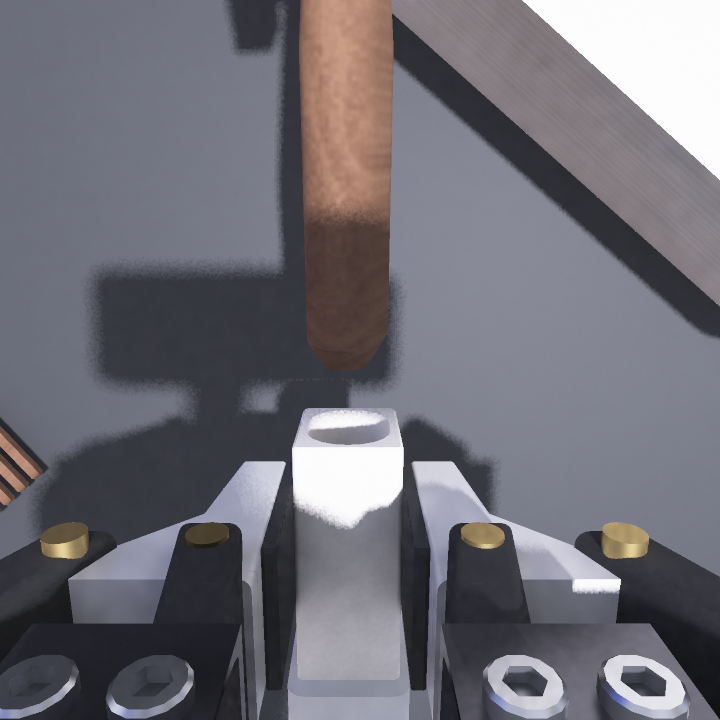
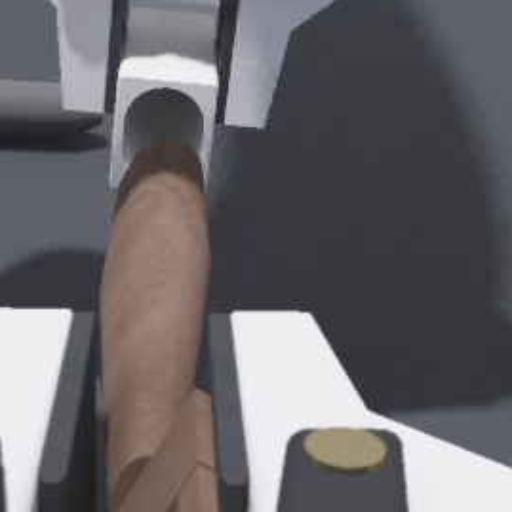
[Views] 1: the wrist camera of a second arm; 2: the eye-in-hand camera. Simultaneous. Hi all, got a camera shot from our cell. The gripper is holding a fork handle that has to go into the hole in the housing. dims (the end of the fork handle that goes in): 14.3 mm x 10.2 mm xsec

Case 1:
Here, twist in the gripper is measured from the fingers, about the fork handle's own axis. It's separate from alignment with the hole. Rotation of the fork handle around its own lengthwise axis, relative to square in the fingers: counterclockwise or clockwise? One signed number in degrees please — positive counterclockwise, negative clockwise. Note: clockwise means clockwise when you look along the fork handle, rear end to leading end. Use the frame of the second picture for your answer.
-29
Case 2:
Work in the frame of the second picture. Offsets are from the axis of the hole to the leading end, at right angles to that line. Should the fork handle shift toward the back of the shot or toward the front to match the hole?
Toward the front
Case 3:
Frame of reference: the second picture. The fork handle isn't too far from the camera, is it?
Yes, it is.
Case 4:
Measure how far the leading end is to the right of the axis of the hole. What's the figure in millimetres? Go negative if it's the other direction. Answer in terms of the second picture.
0.0
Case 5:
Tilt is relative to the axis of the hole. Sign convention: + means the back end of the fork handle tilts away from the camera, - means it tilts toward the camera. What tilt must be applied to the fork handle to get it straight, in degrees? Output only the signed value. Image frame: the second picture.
+9
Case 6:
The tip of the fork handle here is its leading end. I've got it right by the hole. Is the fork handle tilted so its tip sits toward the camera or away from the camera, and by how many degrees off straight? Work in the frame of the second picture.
Tip away from the camera, 9°
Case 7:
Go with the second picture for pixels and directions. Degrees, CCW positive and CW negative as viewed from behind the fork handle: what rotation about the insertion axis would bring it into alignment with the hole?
24°
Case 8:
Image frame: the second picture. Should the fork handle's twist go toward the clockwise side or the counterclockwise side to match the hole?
counterclockwise
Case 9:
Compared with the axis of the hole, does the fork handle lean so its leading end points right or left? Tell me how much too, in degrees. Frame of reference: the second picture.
0 degrees
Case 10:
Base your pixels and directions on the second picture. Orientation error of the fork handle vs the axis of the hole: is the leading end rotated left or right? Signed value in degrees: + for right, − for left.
0
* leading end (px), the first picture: (348, 360)
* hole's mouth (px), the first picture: (348, 425)
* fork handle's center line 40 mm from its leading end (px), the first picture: (347, 67)
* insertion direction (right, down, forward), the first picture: [0.00, 0.98, 0.21]
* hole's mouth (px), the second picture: (162, 137)
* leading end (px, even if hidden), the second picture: (160, 176)
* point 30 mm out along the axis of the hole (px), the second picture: (157, 227)
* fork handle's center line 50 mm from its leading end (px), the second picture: (153, 311)
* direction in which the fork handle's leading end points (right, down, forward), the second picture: [-0.01, -0.25, 0.97]
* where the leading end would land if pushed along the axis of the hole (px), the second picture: (161, 150)
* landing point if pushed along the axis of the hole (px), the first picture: (348, 421)
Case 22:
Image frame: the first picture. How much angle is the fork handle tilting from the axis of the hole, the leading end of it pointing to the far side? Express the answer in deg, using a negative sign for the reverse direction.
9
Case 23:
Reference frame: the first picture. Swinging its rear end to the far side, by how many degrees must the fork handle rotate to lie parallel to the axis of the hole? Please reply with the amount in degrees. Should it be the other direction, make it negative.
9
